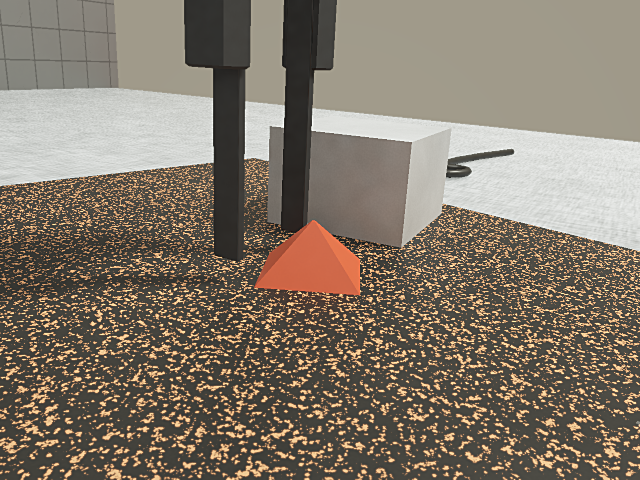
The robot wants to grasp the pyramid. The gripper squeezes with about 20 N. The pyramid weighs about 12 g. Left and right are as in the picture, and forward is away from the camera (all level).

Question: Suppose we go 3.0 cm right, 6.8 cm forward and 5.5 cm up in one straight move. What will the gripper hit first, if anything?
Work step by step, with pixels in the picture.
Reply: Path of the gripper's tip: (263, 243) to (337, 102)
Height above the table: 0.9 cm to 6.4 cm
After 3.9 cm, a finger hits the box at (317, 131).
Answer: The box
